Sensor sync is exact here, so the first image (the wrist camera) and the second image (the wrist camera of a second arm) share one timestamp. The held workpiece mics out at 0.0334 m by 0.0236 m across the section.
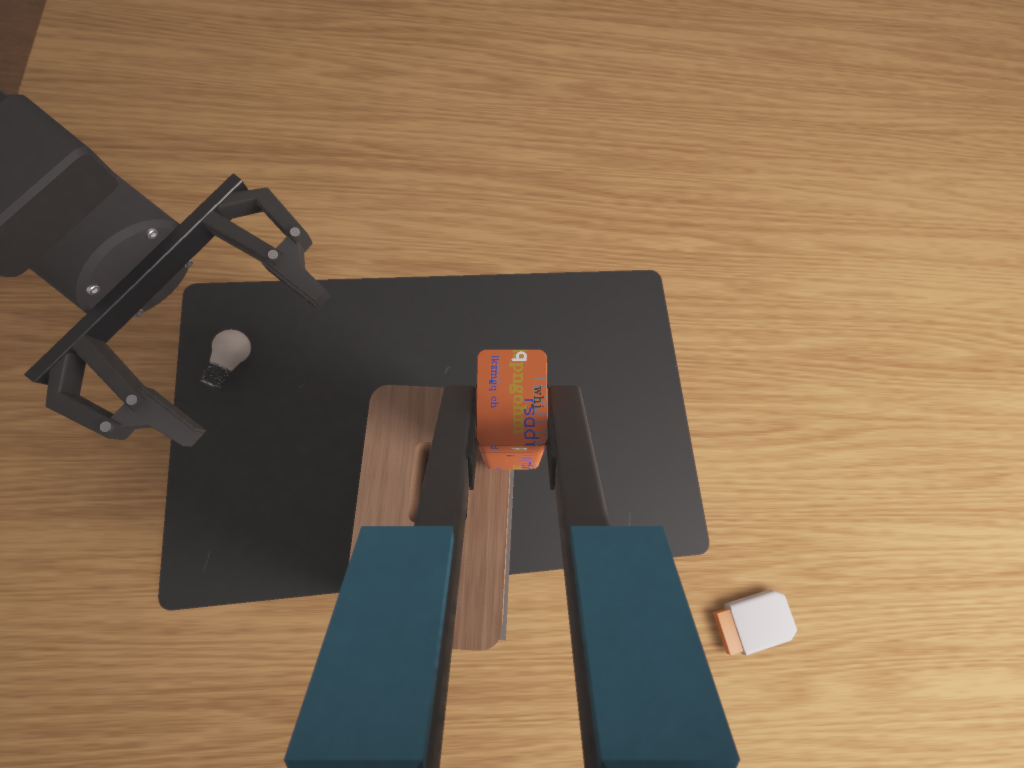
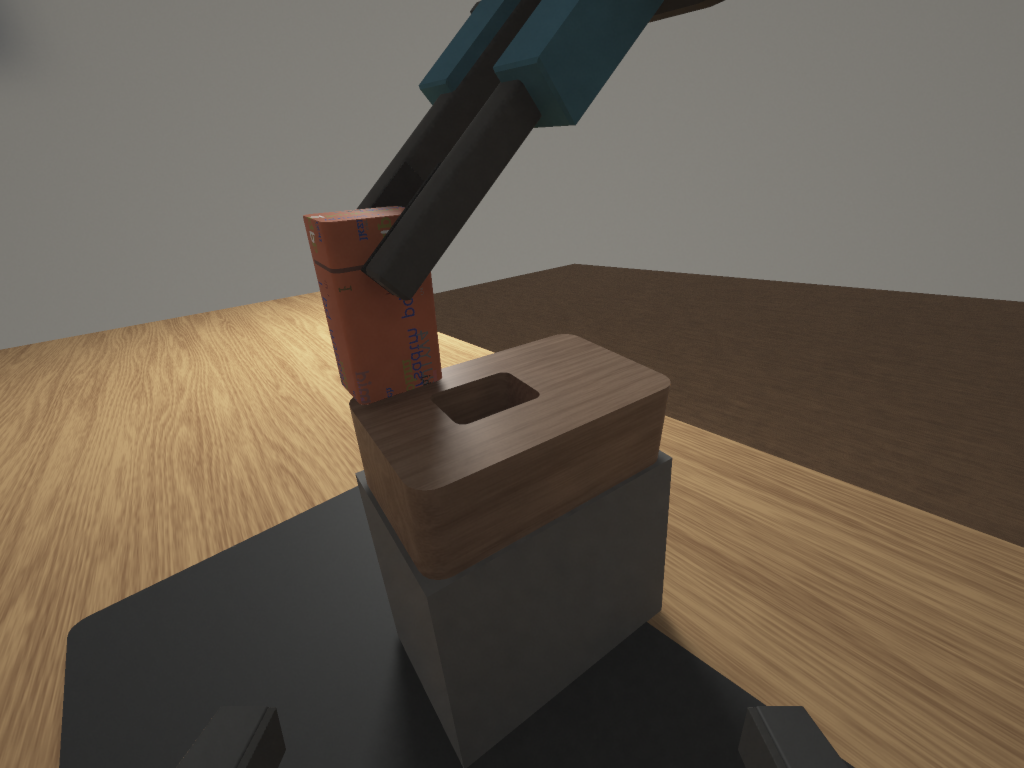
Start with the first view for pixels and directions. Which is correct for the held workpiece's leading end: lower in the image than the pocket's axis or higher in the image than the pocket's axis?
higher
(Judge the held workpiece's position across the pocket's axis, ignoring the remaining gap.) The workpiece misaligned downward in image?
No
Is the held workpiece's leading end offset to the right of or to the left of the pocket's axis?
right
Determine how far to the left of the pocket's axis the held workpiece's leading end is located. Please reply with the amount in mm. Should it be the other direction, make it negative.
-31
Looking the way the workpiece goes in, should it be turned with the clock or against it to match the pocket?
With it
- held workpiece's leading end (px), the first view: (511, 431)
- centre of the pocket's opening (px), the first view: (440, 482)
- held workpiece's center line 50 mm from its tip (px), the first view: (511, 404)
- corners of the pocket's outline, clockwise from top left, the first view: (415, 441), (471, 444), (466, 525), (407, 522)
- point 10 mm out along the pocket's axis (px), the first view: (437, 480)
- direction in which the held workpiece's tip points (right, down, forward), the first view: [0.00, 0.28, 0.96]
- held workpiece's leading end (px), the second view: (392, 380)
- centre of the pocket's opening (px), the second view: (485, 395)
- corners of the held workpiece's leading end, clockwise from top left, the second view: (339, 382), (417, 358), (445, 378), (361, 407)
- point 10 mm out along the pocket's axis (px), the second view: (483, 371)
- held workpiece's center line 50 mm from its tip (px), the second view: (370, 248)
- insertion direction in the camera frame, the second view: [0.02, 0.88, 0.48]
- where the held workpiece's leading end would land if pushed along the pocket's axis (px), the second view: (392, 382)
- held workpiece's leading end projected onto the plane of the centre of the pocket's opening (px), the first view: (511, 432)
